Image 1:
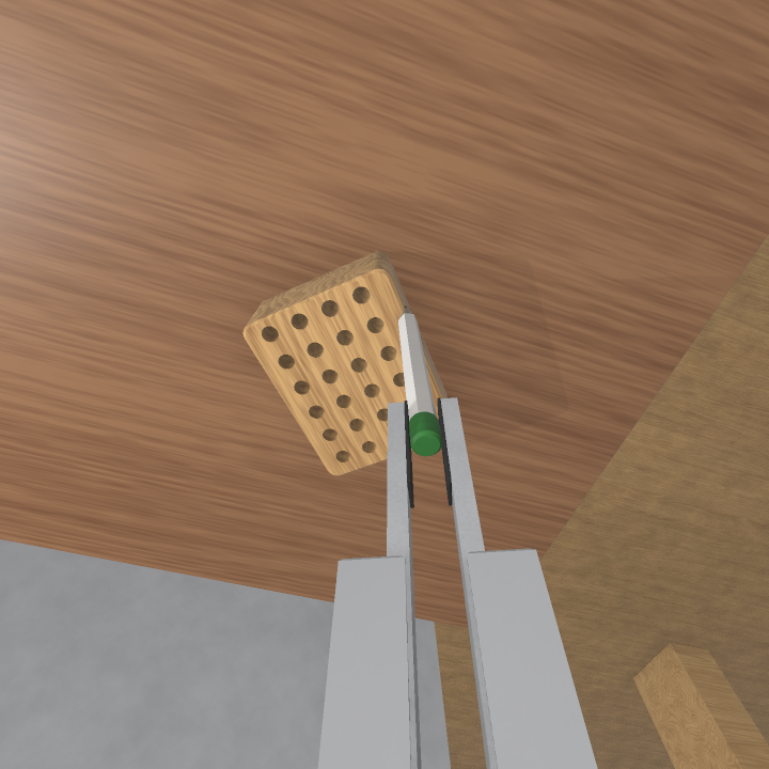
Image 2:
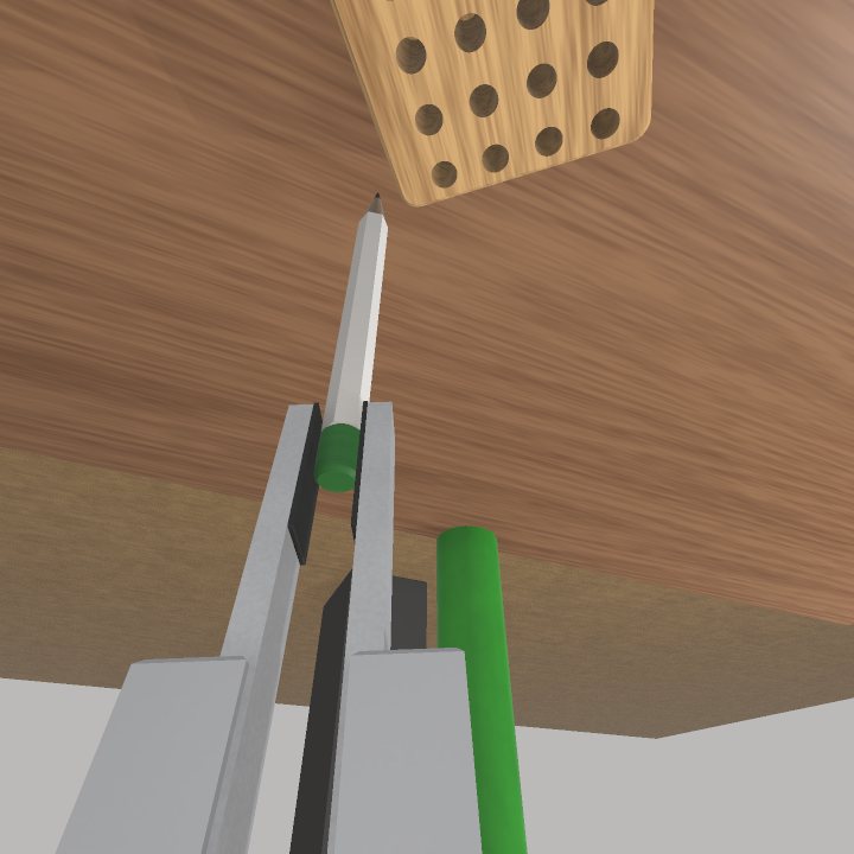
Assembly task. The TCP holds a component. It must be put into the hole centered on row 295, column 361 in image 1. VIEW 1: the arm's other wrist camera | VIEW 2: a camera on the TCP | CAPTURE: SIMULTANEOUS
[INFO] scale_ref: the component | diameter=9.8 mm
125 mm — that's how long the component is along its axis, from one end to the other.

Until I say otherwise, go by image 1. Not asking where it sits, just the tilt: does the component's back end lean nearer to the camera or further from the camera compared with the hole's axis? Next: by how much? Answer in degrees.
0.0°
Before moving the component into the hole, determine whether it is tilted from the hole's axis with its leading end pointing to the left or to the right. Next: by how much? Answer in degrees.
0.0°
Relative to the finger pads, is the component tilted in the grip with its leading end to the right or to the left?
left
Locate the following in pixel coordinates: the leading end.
(405, 306)
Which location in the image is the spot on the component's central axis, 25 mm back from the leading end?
(408, 323)
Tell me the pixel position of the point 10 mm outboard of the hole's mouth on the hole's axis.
(360, 300)
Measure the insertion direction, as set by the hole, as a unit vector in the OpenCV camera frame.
[-0.01, -0.49, 0.87]
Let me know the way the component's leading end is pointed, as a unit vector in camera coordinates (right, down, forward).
[-0.01, -0.49, 0.87]
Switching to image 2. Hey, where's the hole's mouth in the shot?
(444, 174)
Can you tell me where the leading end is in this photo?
(378, 194)
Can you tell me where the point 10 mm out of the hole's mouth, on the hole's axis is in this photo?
(444, 186)
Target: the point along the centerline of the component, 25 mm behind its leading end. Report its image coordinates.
(372, 229)
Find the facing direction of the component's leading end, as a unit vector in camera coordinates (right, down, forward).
[0.01, -0.77, 0.64]
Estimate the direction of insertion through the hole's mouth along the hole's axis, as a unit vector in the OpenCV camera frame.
[0.01, -0.77, 0.64]
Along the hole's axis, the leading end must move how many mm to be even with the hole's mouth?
21 mm
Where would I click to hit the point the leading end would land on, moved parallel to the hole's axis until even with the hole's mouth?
(381, 168)
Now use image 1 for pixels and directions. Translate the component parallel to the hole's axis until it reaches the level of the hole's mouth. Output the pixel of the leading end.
(403, 294)
